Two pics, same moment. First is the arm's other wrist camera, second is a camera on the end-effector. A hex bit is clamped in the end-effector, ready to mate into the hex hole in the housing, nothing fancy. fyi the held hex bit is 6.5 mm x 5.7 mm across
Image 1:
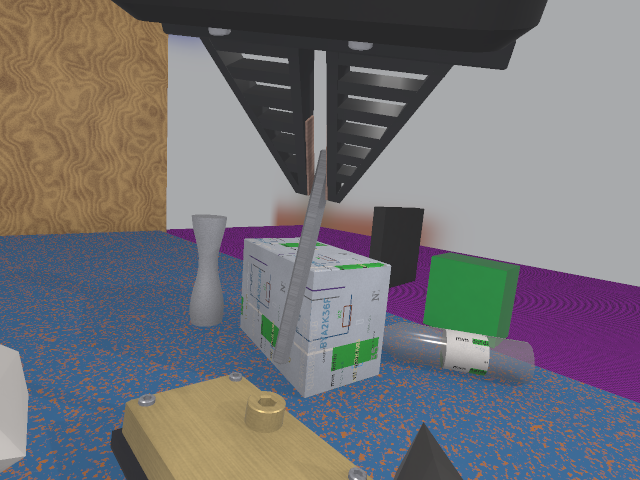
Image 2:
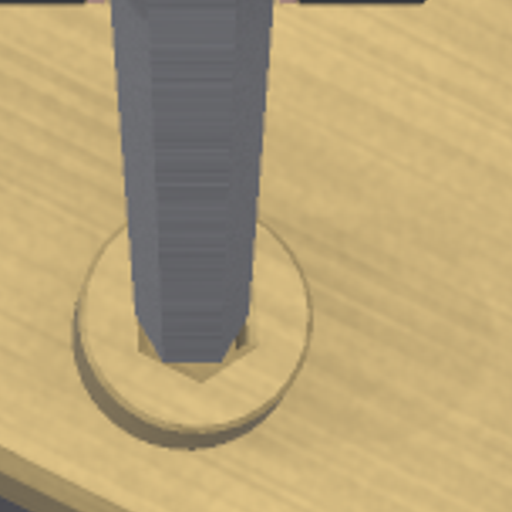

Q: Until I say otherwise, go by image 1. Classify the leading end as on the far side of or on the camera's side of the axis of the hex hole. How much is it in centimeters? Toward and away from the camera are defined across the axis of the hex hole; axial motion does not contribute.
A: far side, 0.21 cm
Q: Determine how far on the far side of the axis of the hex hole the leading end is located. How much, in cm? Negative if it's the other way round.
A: 0.21
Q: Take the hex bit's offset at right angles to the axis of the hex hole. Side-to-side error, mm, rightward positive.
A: 2.5 mm
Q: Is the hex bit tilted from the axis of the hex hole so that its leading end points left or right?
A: left
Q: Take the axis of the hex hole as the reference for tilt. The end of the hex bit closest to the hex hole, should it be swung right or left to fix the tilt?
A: It should be swung right.
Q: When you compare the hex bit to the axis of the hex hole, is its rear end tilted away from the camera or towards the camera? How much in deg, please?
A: towards, 4°
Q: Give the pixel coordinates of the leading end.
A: (280, 360)
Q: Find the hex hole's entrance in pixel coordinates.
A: (266, 400)
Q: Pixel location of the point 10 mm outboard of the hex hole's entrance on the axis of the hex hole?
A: (271, 375)
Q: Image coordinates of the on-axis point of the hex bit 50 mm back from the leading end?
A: (309, 234)
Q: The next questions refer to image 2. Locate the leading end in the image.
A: (191, 316)
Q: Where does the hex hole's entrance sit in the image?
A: (196, 314)
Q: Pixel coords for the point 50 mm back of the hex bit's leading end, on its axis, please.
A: (191, 59)
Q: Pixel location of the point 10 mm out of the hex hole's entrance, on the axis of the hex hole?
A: (211, 285)
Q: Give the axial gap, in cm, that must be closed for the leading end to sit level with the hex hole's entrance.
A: 1.55 cm
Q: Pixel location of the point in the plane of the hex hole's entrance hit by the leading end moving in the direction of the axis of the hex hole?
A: (170, 359)
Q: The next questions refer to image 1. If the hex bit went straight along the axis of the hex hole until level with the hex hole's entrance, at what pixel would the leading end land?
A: (273, 398)
